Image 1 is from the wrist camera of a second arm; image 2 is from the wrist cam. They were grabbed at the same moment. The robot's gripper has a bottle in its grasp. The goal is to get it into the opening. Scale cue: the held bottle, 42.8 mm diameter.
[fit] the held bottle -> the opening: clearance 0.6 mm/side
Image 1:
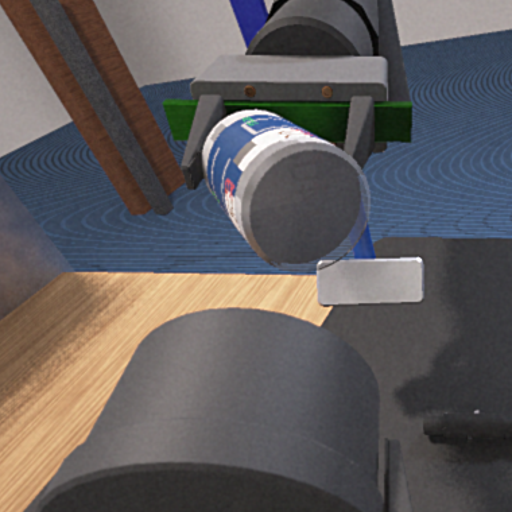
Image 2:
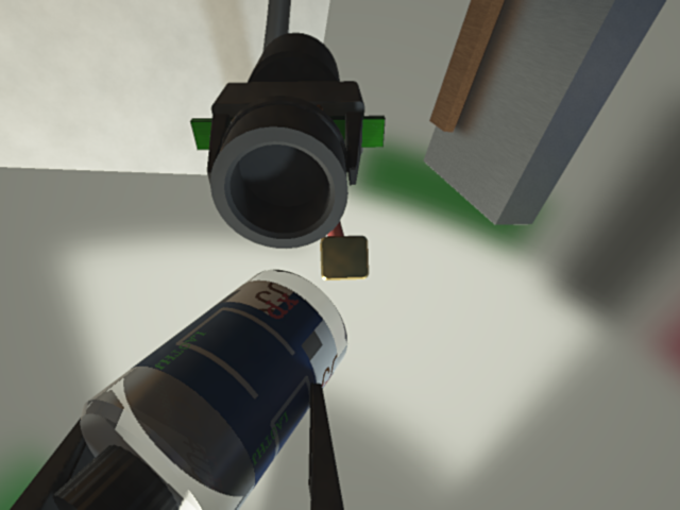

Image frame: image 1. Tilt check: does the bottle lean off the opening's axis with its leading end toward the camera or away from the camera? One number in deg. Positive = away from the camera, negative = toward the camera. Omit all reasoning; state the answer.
-19

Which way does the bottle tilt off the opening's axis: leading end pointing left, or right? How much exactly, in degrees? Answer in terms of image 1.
24° right

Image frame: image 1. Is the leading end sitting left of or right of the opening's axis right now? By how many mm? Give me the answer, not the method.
1.8 mm right

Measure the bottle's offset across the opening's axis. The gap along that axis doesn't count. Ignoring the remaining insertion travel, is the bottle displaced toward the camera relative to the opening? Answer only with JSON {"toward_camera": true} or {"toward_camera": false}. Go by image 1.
{"toward_camera": true}
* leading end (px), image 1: (312, 212)
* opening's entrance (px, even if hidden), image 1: (259, 396)
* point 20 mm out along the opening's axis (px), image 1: (274, 338)
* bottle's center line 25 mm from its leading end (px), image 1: (286, 190)
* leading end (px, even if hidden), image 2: (295, 320)
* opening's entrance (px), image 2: (280, 194)
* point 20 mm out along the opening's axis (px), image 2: (276, 219)
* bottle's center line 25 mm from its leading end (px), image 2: (251, 366)
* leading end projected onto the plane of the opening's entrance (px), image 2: (301, 229)
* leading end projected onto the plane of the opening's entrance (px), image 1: (280, 344)
